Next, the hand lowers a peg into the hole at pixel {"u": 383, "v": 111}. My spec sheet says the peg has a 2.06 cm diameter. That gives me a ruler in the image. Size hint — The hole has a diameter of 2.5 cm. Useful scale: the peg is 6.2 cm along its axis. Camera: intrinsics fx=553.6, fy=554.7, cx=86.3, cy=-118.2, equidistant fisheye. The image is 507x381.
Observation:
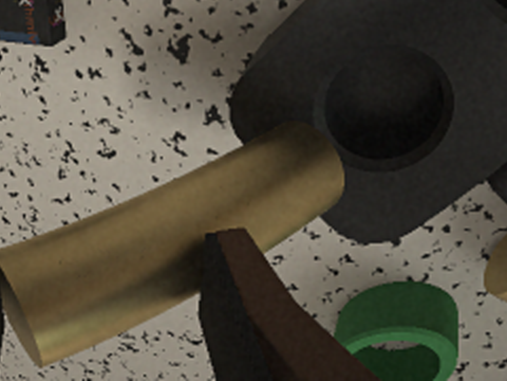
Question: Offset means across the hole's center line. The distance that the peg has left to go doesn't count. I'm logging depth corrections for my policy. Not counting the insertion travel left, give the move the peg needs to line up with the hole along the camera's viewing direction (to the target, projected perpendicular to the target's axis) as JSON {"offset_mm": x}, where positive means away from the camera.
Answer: {"offset_mm": -11}

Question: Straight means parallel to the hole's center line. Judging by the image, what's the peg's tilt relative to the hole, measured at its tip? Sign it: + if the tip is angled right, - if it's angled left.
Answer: 32°

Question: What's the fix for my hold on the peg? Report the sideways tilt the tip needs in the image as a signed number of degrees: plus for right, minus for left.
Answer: -32°

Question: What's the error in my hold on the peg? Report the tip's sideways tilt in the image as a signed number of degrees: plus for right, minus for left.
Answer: 32°

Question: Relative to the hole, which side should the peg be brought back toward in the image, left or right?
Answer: Right

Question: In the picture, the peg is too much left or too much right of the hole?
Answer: Too much left

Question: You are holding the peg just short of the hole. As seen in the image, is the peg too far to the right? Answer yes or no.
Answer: No

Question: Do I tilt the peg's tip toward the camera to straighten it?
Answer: No.
